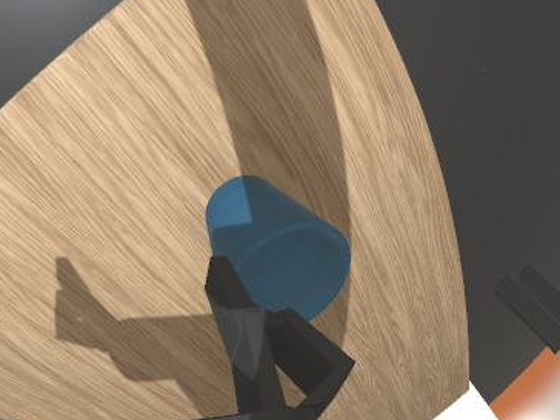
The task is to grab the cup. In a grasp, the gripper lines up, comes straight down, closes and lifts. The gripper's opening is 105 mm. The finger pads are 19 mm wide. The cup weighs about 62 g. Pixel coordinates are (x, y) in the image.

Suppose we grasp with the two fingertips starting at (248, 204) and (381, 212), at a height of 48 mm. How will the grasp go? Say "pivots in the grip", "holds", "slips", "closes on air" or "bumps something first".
bumps something first
